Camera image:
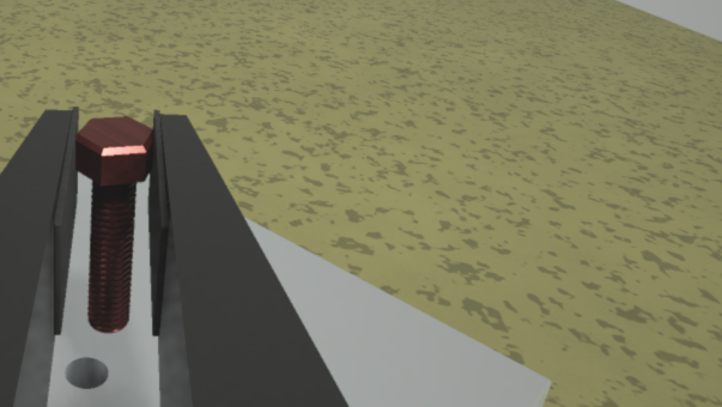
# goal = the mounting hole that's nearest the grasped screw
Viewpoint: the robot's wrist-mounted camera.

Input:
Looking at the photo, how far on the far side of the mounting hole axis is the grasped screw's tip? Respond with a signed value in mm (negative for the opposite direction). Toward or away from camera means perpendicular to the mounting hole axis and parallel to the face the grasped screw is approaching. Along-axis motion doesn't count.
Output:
0.3
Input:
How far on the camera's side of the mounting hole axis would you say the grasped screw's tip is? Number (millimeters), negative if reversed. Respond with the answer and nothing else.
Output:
-0.3
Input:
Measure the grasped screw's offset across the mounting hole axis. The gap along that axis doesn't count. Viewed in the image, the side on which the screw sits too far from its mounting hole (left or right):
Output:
Right
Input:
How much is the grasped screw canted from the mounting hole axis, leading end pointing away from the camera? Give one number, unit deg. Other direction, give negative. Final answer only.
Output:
4
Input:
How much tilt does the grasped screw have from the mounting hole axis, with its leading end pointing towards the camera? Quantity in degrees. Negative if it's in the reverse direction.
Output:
-4
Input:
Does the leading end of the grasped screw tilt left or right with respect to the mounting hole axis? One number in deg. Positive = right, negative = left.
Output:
2
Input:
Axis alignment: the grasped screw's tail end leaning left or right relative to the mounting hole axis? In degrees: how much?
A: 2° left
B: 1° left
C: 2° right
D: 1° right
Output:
A
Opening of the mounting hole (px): [86, 372]
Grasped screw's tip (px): [108, 319]
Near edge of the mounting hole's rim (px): [85, 389]
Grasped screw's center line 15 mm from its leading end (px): [112, 230]
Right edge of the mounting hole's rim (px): [108, 374]
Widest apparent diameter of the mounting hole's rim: 44 px
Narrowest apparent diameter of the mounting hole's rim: 31 px
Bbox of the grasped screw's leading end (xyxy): [87, 305, 128, 334]
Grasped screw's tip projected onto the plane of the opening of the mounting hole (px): [103, 372]
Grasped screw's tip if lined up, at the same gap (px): [91, 319]
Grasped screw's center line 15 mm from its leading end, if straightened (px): [117, 226]
